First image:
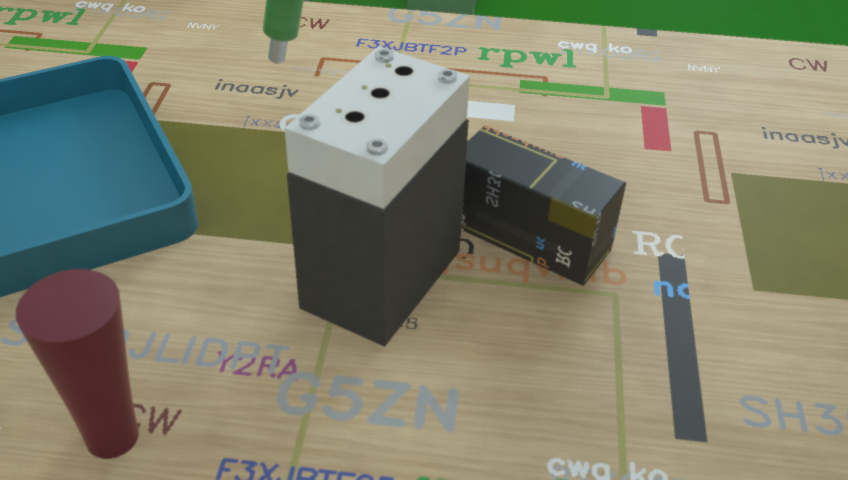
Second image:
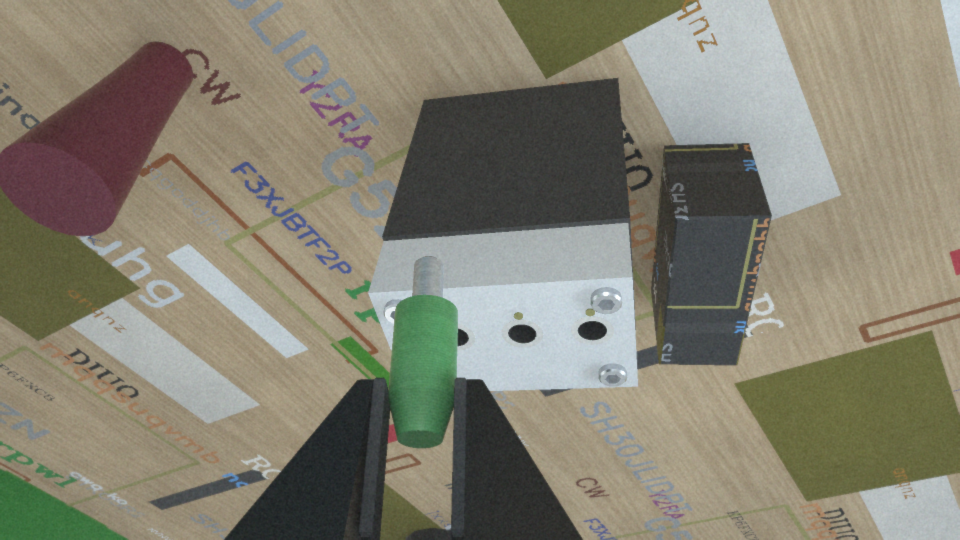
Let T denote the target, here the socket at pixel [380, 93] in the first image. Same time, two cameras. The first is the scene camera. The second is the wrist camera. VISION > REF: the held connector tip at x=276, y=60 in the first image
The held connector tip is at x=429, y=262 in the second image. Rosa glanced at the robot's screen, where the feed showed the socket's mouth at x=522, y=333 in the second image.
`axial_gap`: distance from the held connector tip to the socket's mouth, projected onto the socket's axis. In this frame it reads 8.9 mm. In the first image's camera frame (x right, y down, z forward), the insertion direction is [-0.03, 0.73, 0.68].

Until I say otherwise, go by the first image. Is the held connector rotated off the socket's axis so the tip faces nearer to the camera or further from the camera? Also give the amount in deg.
4° further

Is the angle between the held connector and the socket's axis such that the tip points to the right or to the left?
left

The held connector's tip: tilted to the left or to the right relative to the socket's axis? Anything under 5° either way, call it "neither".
left

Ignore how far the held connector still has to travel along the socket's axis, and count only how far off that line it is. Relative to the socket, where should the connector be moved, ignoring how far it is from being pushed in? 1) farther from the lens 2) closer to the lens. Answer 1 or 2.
2

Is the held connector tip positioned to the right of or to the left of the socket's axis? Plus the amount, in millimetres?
32 mm left

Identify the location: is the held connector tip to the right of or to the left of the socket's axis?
left
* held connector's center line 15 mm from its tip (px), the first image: x=282, y=19
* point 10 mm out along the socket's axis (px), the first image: x=380, y=66
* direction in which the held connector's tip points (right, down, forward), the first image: [-0.23, 0.69, 0.69]
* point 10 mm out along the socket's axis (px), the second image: x=519, y=369
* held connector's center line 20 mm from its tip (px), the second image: x=424, y=357
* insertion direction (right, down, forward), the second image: [0.10, -0.68, 0.72]
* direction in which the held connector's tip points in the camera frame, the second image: [0.00, -0.81, 0.59]
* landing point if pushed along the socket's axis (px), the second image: x=436, y=230
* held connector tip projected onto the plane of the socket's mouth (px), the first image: x=278, y=84

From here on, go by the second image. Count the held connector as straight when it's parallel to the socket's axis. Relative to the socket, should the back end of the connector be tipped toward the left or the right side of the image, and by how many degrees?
Toward the left side, 7 degrees

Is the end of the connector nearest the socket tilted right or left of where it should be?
left
